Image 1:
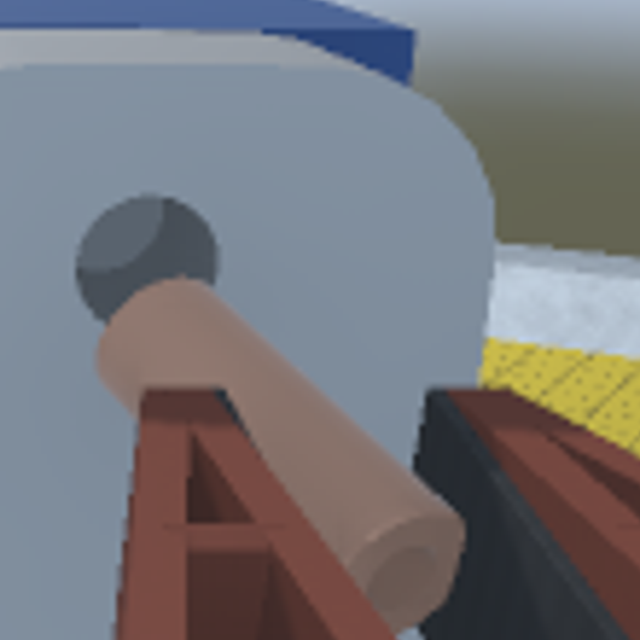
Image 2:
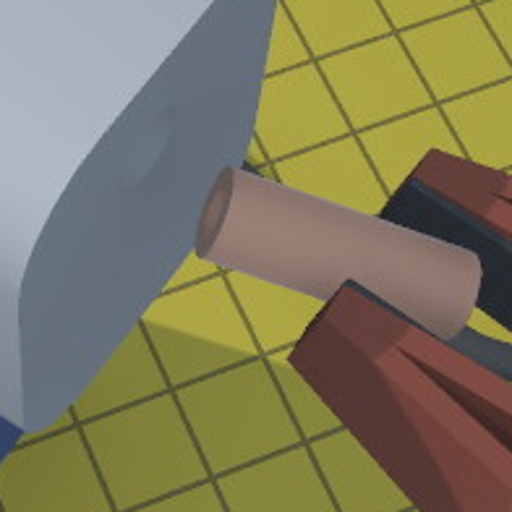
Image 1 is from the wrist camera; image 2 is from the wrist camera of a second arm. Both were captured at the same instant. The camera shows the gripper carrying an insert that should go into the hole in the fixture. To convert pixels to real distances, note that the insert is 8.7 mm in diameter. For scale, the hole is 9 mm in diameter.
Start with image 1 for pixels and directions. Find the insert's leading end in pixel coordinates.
(159, 340)
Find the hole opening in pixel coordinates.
(146, 266)
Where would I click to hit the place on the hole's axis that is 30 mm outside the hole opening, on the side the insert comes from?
(245, 387)
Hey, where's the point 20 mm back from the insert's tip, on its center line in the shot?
(351, 530)
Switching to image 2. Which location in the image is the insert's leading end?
(214, 212)
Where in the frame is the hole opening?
(147, 149)
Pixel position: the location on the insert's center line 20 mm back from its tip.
(415, 281)
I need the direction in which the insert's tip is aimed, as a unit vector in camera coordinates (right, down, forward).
[-0.93, -0.32, -0.20]
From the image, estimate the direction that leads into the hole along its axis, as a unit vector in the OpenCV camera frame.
[-0.82, -0.51, 0.26]
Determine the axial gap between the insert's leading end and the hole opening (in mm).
7.5 mm
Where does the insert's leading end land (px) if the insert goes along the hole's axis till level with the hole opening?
(144, 168)
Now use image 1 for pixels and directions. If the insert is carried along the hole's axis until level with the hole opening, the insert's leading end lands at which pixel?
(139, 312)
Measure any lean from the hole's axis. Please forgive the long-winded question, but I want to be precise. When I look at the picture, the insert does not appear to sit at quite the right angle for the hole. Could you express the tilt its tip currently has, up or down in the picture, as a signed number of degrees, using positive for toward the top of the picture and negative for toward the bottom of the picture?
+18°
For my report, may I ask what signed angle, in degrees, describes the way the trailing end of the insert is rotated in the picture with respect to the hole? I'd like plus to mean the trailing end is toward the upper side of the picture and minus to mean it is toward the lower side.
-18°
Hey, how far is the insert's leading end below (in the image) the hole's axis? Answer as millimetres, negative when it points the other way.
3.0
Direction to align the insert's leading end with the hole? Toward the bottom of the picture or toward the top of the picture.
Up
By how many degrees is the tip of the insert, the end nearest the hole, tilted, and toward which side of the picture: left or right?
23° to the left
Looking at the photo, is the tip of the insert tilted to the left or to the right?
To the left.
